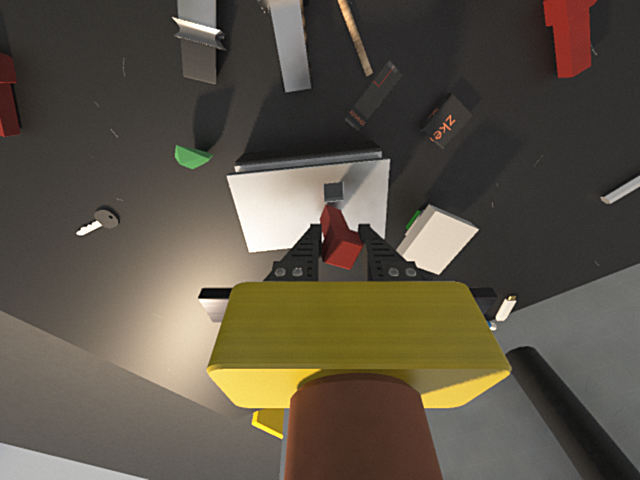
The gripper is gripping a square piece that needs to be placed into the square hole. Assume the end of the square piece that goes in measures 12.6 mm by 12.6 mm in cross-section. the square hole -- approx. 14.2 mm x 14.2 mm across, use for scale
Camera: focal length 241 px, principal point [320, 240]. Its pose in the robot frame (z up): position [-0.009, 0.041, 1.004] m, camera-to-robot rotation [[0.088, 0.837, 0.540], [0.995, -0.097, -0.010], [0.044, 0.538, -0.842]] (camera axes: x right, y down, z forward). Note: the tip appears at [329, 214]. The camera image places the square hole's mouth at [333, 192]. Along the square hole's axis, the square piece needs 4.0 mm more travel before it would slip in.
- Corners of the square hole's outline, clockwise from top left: [323, 183], [342, 181], [343, 200], [324, 202]
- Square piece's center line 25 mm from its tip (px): [334, 228]
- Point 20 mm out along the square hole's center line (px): [336, 203]
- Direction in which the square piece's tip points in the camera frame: [-0.09, -0.48, 0.87]
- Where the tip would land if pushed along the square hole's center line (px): [329, 211]
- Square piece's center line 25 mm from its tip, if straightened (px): [332, 230]

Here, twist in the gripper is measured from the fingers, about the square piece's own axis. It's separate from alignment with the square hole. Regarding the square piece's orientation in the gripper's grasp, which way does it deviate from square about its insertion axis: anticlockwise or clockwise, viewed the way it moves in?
Clockwise

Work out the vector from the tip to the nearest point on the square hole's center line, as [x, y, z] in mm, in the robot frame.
[-15.7, 4.1, 0.0]

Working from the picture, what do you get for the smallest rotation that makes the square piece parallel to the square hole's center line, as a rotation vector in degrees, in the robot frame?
[3, 4, 0]

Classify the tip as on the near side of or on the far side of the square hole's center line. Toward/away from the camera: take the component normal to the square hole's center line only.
Far side

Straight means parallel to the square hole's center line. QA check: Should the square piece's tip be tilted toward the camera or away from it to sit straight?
The tip should be tilted 3° toward the camera.

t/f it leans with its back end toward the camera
true

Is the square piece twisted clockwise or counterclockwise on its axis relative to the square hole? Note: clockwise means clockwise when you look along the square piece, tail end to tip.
Clockwise

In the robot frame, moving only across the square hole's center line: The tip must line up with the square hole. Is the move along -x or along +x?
-x

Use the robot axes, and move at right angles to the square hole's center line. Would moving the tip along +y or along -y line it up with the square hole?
+y

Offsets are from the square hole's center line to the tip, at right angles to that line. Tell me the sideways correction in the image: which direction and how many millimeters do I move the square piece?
Right, 6.1 mm

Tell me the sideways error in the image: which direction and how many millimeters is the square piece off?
Left, 6.1 mm

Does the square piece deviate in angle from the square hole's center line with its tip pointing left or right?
Left

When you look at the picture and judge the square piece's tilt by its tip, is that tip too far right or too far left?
The tip is too far left.
